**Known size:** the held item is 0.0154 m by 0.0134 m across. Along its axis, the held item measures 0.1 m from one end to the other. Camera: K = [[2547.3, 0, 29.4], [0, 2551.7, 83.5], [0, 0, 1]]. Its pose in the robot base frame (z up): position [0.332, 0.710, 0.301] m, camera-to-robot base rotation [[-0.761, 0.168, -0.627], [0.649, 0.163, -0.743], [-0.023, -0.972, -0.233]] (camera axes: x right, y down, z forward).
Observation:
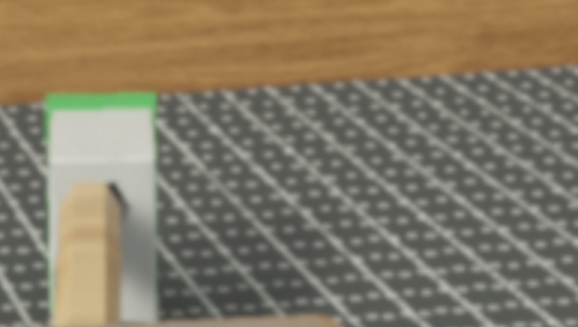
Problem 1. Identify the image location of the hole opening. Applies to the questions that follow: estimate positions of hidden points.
[101, 208]

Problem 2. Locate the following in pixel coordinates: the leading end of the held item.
[89, 205]

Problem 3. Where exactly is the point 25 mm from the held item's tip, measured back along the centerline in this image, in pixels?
[89, 239]

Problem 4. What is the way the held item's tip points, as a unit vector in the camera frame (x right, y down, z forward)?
[0.03, -0.29, 0.96]

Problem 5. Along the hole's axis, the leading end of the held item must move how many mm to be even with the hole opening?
Unclear at this size: about 0 to 39 mm. A closer look would settle it.

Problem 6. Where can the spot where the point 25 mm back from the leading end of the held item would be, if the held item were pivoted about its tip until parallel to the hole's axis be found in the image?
[89, 234]

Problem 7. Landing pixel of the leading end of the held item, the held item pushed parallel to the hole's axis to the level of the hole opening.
[89, 198]

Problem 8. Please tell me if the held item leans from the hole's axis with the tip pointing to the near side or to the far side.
Near side

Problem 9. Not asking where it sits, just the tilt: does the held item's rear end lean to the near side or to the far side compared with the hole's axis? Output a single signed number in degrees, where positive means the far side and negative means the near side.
3

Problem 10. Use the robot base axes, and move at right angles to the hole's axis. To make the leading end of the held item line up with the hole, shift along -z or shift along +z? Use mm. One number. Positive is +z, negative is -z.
-2.7

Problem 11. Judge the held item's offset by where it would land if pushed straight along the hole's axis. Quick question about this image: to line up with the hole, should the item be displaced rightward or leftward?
It should be displaced rightward.

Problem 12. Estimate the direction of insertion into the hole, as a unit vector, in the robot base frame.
[-0.67, -0.75, 0.00]

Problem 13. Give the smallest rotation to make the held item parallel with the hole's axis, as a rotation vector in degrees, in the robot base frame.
[2, -2, 0]

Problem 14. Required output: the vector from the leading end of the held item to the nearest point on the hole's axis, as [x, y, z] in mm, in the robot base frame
[-2.2, 1.9, -2.7]
